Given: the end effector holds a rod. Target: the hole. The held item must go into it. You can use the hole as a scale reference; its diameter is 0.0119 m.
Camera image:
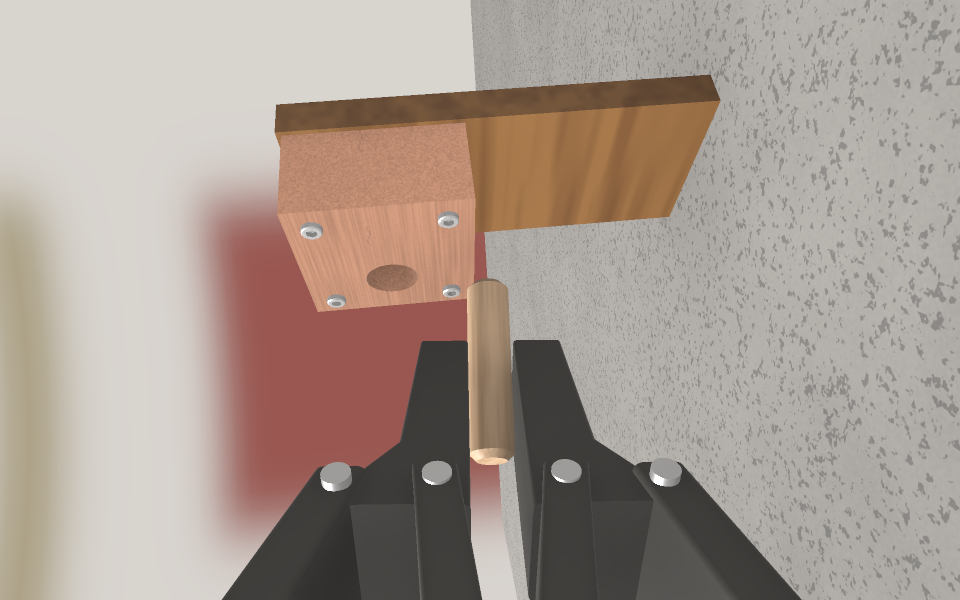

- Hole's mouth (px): (392, 278)
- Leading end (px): (487, 284)
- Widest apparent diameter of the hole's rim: 52 px
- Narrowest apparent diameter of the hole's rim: 27 px
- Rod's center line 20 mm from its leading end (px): (489, 367)
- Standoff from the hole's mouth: 4.3 mm
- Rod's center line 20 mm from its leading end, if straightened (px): (498, 365)
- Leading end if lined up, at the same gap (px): (393, 294)
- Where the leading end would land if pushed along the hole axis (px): (485, 268)
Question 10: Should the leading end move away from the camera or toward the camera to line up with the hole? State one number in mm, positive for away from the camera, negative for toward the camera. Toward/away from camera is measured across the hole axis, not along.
0.4
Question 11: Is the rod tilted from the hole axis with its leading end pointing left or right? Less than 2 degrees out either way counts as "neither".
Right
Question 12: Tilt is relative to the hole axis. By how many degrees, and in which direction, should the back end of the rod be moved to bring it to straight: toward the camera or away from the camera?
2°, toward the camera
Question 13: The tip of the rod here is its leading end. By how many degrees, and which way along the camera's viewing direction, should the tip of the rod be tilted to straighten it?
2° away from the camera
